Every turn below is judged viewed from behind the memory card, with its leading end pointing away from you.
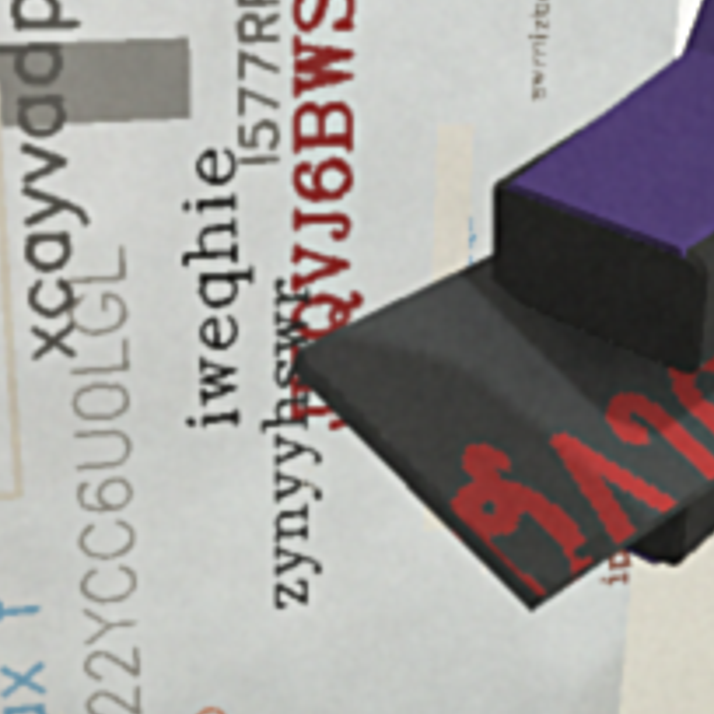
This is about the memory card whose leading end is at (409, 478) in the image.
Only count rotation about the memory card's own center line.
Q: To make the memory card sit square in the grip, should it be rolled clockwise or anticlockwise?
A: Clockwise

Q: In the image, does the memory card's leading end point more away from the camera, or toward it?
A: Toward
